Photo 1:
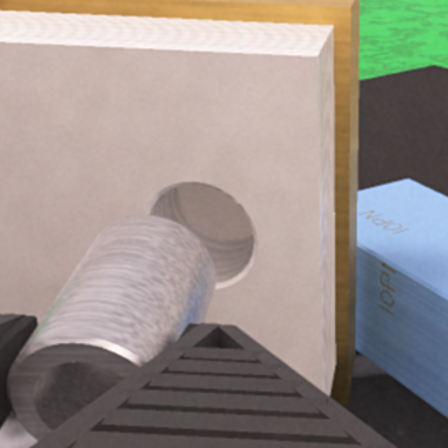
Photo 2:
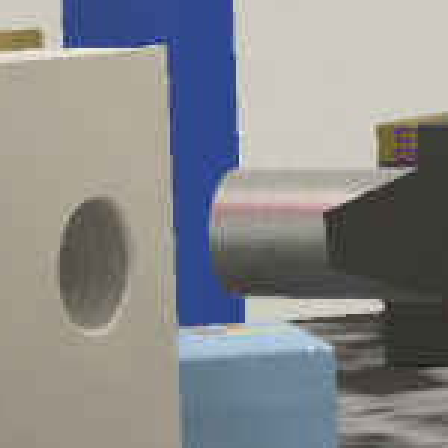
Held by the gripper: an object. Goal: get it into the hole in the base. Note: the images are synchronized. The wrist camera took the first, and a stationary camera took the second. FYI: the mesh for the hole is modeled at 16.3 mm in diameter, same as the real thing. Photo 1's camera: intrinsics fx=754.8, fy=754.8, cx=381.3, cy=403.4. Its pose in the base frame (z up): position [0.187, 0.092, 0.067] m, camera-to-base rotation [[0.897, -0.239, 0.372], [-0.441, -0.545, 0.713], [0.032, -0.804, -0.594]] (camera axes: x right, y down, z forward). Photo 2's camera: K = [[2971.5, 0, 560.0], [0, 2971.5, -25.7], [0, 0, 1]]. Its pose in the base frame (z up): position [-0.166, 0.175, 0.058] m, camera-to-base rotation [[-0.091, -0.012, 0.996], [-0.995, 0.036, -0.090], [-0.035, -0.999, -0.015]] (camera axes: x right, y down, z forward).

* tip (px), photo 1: (153, 273)
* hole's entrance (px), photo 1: (200, 237)
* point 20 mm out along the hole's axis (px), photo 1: (162, 301)
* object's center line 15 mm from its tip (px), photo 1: (124, 335)
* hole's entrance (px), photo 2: (97, 265)
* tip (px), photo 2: (237, 232)
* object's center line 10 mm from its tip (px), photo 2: (312, 233)
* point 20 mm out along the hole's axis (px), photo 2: (235, 267)
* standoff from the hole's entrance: 21 mm
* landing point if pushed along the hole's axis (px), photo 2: (94, 231)
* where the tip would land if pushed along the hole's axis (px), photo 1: (194, 210)

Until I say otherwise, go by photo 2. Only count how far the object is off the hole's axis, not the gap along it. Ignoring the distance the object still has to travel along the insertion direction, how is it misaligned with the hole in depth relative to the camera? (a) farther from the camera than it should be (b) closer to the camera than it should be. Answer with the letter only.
b

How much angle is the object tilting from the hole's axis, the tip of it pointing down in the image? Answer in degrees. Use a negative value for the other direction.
0

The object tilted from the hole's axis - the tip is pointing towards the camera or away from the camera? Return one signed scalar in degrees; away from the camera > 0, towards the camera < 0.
-4

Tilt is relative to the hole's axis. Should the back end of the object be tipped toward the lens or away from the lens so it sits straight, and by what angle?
Toward the lens, 4°
